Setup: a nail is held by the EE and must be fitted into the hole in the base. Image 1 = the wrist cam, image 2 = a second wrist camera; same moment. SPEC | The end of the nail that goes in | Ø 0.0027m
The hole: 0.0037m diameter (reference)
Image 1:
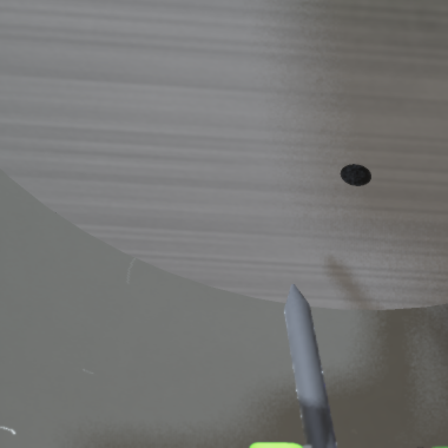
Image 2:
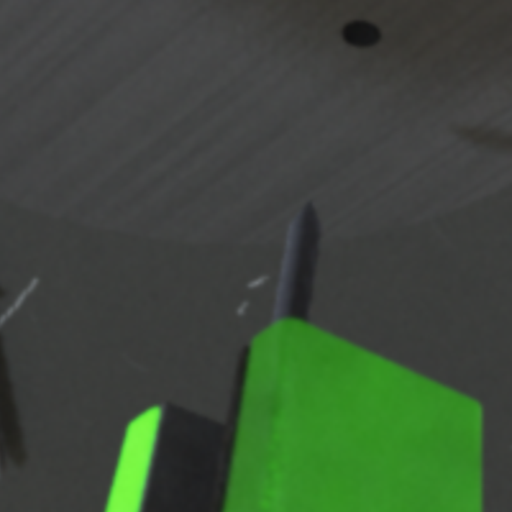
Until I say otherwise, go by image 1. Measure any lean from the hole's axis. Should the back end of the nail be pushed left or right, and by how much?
Left, 14°
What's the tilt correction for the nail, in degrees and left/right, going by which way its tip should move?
14° right
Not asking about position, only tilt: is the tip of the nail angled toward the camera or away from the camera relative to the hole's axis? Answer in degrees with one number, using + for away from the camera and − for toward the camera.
+15
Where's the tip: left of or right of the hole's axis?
Left
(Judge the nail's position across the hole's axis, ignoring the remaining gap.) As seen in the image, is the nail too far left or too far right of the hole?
Too far left
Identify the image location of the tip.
(293, 285)
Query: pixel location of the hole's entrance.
(356, 175)
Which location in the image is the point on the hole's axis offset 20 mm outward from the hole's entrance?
(330, 307)
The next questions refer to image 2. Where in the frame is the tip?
(309, 202)
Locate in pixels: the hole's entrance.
(361, 34)
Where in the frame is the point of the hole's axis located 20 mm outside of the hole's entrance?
(338, 205)
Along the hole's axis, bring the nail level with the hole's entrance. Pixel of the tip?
(332, 56)
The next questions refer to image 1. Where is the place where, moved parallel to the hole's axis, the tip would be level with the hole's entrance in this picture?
(318, 173)
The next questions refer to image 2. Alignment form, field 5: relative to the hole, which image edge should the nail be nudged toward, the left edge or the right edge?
Right edge
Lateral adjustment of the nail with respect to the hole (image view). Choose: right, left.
Right
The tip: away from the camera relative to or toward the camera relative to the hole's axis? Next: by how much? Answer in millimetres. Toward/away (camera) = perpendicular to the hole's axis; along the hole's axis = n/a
Away, 3.7 mm
